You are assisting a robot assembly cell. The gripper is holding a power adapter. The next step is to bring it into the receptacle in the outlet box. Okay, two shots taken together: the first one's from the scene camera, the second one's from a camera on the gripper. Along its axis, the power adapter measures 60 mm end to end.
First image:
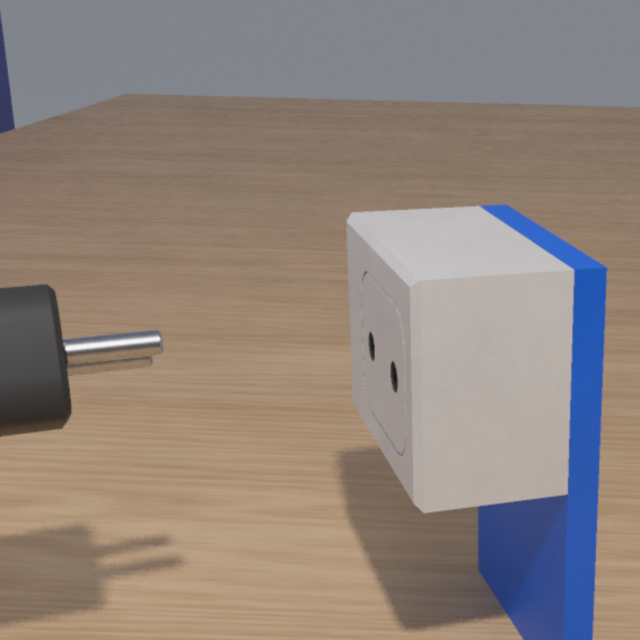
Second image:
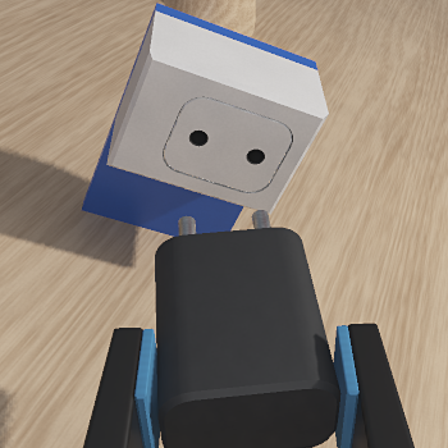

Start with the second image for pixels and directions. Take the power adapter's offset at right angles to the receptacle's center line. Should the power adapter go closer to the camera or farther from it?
Farther
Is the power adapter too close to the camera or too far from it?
Too close
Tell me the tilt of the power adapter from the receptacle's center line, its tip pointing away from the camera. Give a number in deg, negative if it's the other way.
-2
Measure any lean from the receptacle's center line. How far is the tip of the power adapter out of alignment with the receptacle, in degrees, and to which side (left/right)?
4 degrees, left
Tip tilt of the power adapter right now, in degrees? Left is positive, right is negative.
+4°
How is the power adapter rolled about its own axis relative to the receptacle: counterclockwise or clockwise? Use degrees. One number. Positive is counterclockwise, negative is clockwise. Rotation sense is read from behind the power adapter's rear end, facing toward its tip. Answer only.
24
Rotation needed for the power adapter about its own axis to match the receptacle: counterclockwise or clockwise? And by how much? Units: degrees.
clockwise, 24°
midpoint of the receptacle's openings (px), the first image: (382,361)
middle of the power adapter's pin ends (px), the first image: (156,348)
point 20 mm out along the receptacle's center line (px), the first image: (275,370)
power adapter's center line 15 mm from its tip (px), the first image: (67,358)
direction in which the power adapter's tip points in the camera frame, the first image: [0.91, -0.13, 0.39]
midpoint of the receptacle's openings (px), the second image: (227,147)
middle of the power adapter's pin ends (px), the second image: (223,217)
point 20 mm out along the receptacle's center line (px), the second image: (228,187)
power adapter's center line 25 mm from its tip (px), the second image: (233,290)
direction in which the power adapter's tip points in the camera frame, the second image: [-0.10, -0.62, 0.78]
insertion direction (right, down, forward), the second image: [-0.03, -0.60, 0.80]
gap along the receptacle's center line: 40.4 mm
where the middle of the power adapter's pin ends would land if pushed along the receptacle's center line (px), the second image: (221,131)
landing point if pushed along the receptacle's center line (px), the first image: (377,330)
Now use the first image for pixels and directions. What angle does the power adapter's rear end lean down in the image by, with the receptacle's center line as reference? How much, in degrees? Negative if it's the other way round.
2
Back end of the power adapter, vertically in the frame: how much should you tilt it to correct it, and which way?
2°, up
